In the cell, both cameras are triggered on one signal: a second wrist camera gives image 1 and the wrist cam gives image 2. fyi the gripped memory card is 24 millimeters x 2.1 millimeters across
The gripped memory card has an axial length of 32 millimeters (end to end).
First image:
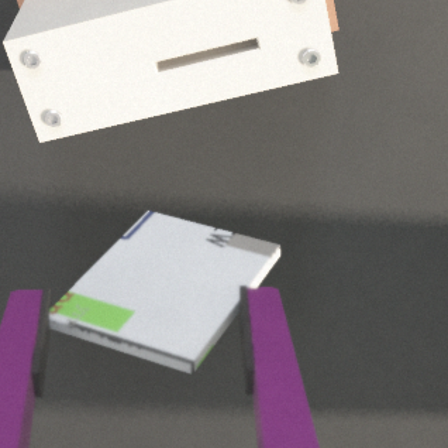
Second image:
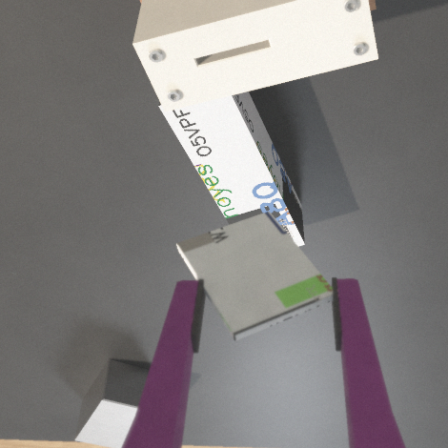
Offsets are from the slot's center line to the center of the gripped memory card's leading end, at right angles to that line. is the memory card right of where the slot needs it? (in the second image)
no

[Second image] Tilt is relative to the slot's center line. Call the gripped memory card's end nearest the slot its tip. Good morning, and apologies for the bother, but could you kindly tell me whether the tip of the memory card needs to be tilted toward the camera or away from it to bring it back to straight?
Toward

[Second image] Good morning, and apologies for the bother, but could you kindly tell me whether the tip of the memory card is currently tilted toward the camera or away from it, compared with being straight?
Away

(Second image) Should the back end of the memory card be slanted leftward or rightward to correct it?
It should be slanted leftward.

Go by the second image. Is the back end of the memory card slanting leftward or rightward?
It slants rightward.

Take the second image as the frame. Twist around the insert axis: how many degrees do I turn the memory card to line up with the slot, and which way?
14.5°, counterclockwise

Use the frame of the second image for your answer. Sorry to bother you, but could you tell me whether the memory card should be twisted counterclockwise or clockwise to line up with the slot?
Counterclockwise

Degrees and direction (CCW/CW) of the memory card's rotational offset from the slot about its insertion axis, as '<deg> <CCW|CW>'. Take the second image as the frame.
14.5 CW
